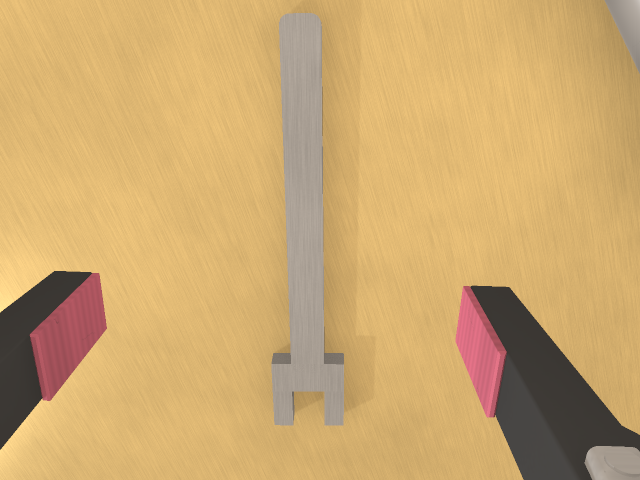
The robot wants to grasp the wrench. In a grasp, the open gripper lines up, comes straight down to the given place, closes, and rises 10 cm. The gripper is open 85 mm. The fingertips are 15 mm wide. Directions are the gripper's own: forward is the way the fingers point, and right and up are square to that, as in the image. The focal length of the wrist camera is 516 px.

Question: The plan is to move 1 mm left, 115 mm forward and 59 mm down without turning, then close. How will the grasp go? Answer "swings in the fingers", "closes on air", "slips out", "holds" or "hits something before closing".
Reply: holds
